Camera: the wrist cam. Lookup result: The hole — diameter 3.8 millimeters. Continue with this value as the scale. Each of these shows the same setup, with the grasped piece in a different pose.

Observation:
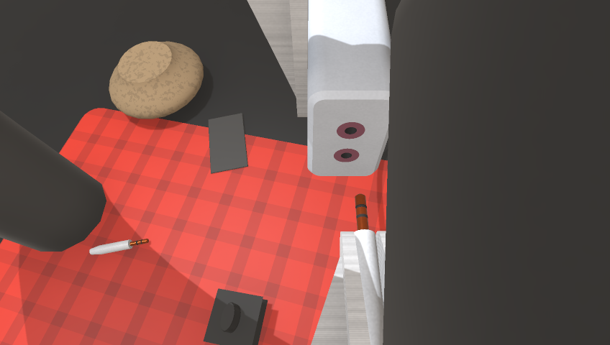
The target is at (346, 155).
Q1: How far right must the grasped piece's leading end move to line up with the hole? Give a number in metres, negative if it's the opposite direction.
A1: -0.004
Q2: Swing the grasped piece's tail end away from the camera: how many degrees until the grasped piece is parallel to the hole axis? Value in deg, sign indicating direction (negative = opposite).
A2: 7.5
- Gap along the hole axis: 0.015 m

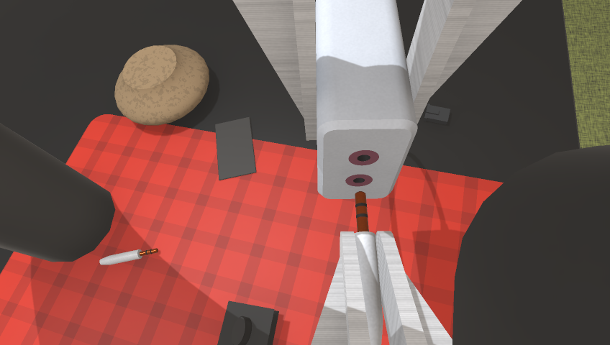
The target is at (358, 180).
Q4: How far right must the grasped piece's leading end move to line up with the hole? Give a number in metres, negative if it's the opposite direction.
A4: 0.000
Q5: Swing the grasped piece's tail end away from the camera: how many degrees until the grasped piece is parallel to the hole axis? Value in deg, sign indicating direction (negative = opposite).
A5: 0.3
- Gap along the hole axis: 0.004 m

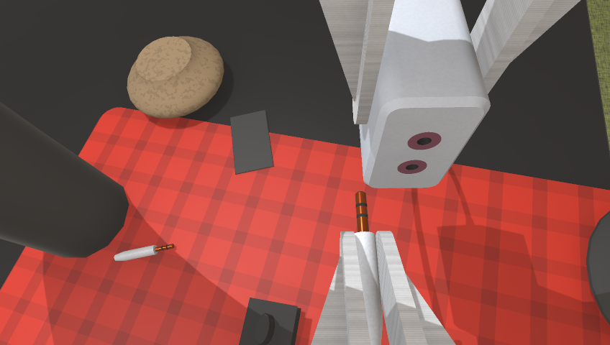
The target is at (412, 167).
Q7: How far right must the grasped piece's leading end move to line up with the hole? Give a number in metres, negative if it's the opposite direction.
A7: 0.016
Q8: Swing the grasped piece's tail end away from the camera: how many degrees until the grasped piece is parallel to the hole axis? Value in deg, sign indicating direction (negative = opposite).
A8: 0.0
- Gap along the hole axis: 0.005 m
